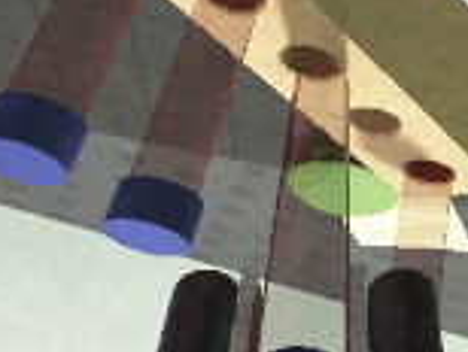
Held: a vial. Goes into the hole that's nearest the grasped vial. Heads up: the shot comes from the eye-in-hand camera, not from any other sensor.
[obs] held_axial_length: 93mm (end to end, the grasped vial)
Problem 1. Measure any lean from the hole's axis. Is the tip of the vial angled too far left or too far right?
Too far left
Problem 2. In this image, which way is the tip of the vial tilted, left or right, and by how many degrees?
Left, 3.5 degrees
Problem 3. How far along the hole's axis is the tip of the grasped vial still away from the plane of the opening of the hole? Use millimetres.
4 mm
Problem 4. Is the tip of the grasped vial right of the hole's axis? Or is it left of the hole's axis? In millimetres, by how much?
Right, 4 mm
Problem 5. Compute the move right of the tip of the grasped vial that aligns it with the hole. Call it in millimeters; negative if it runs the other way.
-4
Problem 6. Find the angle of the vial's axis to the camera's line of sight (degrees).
26.6°
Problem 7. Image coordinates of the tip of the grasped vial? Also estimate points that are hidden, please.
(322, 87)
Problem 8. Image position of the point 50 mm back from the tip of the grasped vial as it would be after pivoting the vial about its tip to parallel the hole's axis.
(267, 322)
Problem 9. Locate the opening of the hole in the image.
(308, 64)
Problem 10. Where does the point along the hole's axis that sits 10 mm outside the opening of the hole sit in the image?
(298, 102)
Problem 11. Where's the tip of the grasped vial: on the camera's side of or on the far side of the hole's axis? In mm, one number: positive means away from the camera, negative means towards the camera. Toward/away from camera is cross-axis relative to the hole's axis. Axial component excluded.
1
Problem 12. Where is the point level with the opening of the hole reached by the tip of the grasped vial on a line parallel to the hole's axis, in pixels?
(325, 70)
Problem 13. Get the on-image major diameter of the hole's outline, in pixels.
60 px
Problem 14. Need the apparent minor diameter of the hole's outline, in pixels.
31 px
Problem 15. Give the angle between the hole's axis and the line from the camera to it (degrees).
59.6°
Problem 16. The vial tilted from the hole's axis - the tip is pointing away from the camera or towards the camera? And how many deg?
Away, 34.7°
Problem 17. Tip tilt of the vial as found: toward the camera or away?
As found, the tip is tilted 34.7° away from the camera.
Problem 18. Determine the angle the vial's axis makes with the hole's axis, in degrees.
34.8°
